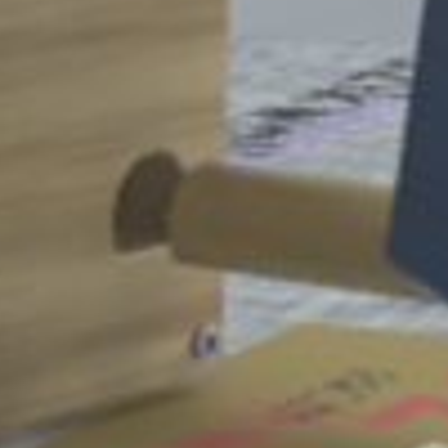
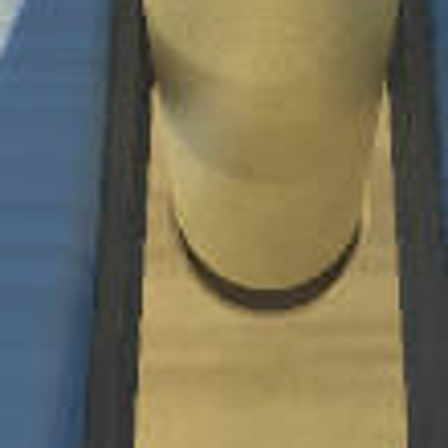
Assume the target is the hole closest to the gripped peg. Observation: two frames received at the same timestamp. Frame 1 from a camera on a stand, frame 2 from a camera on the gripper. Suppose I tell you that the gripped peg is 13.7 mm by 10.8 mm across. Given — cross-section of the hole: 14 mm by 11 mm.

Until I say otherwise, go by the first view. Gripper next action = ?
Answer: It's lined up and straight, so slide it straight in.
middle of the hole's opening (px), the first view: (154, 214)
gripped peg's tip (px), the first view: (203, 221)
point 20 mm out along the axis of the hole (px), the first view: (291, 234)
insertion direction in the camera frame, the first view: [-0.70, -0.24, 0.67]
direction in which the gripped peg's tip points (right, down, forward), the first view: [-0.70, -0.24, 0.67]
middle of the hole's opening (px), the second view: (270, 204)
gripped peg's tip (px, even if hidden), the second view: (268, 182)
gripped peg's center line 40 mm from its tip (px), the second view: (270, 30)
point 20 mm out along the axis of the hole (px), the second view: (271, 141)
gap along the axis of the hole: 7 mm
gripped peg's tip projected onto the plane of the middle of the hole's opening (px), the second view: (268, 203)
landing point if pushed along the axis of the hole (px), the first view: (155, 214)
